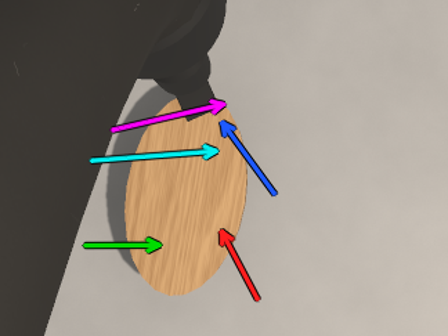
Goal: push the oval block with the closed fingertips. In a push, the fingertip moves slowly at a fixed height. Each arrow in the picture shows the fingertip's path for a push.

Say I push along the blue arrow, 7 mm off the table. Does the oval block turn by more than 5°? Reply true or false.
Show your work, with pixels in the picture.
The push goes from (274, 193) to (222, 123).
In the picture, it goes mostly up.
The center of mass is at (187, 194).
The push's line passes right of the center of mass.
Pushing up, right of the center of mass, turns it counterclockwise.
Answer: true
